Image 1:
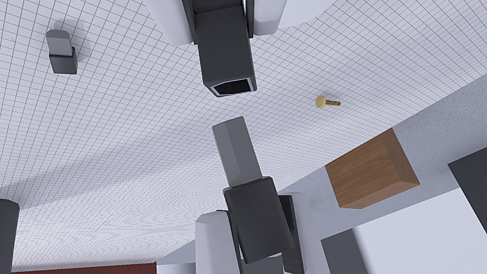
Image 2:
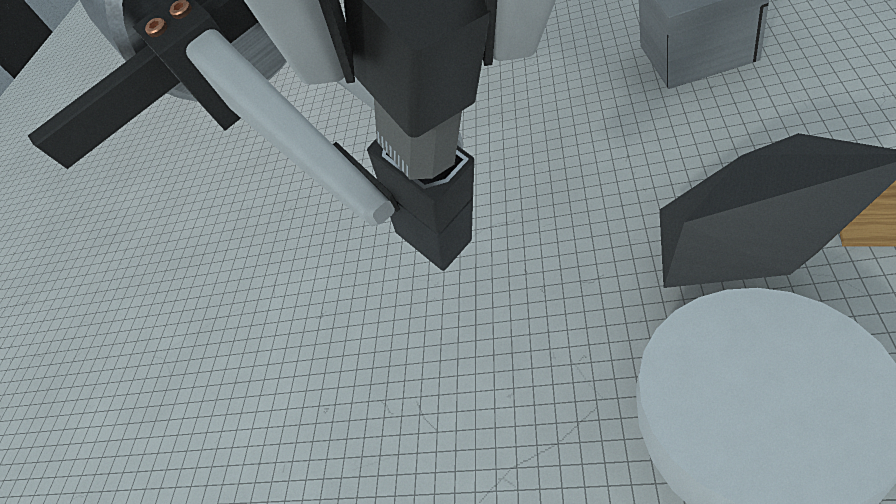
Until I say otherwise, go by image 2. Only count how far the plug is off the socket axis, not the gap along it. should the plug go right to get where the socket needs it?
yes
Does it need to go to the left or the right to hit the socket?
right
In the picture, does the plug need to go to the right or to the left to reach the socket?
It needs to go to the right.
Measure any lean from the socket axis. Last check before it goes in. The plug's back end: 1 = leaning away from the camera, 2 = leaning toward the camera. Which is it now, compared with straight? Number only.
1
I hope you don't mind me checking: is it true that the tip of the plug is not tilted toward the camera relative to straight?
No
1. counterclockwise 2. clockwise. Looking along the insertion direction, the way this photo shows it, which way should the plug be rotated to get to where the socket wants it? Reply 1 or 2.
1
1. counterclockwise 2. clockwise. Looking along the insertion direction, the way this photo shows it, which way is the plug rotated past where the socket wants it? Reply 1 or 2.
2
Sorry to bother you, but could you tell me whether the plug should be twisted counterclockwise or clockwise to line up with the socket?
Counterclockwise
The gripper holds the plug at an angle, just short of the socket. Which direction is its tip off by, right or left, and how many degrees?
Left, 7 degrees
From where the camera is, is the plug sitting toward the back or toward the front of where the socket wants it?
front
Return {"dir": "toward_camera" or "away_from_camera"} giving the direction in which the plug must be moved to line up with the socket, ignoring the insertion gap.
{"dir": "away_from_camera"}
